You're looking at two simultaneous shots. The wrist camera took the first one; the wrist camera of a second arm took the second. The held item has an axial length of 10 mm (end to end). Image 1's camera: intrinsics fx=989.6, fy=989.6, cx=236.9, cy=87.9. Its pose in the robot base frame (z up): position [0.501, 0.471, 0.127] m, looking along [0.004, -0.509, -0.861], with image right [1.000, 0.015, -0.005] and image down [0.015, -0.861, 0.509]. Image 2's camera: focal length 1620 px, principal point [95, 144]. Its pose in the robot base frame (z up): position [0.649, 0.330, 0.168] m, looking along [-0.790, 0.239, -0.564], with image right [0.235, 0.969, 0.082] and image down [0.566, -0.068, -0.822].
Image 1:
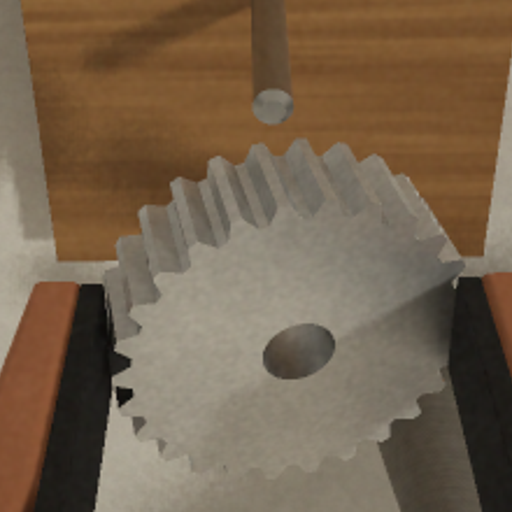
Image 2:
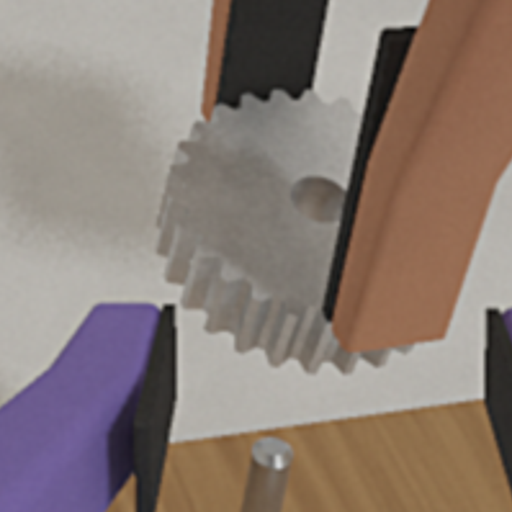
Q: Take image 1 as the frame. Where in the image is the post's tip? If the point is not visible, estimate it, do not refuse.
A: [273, 111]
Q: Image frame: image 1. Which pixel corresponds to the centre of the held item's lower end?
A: [273, 283]
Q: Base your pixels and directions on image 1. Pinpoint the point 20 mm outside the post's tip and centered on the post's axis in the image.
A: [277, 202]
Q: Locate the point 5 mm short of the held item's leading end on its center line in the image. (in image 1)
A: [285, 316]
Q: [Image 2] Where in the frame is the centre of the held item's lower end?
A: [301, 252]
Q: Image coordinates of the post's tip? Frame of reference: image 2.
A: [273, 446]
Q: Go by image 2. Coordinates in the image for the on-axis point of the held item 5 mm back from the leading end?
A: [310, 226]
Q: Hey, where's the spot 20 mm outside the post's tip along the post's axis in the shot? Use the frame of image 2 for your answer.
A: [296, 333]
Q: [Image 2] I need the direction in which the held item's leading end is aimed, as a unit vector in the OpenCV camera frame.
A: [-0.14, 0.68, 0.72]
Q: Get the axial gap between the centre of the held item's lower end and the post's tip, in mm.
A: 33 mm
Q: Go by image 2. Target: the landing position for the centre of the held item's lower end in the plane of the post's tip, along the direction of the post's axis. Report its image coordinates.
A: [263, 443]
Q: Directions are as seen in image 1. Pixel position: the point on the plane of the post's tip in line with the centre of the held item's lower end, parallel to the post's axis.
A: [267, 118]
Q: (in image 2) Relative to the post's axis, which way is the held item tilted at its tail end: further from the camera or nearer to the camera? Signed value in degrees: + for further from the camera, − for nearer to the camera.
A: -11
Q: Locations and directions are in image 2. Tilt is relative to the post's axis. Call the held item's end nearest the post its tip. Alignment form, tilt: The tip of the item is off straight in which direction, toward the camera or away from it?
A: The tip is off straight by 11° away from the camera.
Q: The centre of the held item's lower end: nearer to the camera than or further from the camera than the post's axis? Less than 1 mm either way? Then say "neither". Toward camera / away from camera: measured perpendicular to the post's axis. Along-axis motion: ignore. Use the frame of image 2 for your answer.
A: neither
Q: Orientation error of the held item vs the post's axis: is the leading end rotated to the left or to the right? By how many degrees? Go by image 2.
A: Left, 6°
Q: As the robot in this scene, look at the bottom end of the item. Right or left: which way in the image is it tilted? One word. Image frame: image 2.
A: left
